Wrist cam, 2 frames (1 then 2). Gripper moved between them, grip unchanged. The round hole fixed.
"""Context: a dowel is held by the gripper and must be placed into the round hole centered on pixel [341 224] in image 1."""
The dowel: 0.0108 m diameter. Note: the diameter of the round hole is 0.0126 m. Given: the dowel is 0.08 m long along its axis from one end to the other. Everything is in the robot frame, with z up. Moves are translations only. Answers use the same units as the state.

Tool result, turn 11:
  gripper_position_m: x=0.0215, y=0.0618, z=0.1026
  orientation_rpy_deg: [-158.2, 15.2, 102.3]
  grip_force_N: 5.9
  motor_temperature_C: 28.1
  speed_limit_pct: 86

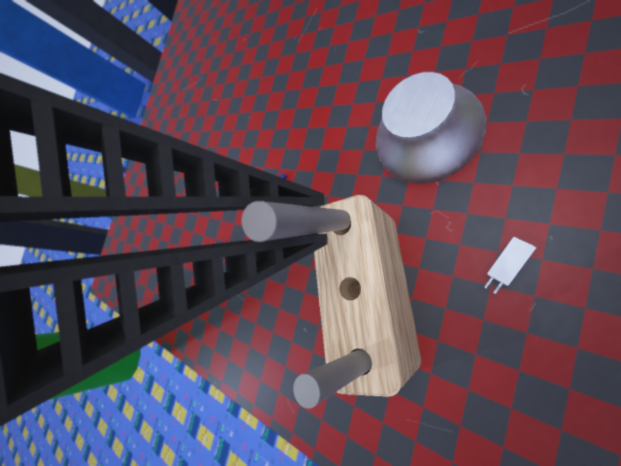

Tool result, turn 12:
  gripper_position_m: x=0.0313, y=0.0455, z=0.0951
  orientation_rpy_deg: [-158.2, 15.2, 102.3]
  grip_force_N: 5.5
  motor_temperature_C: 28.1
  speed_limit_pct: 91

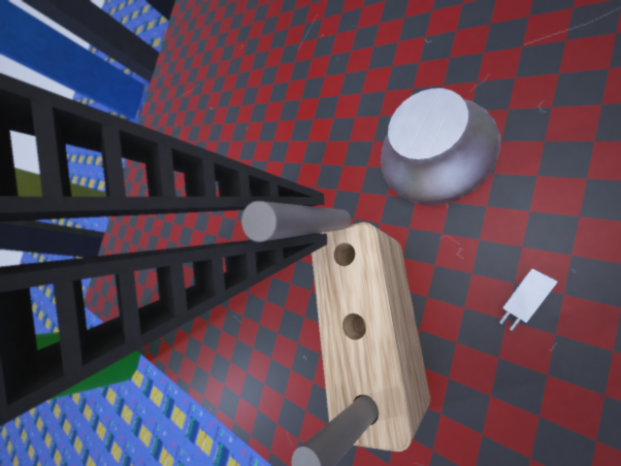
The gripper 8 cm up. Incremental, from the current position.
x=0.0000, y=0.0000, z=0.0800
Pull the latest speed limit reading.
91%
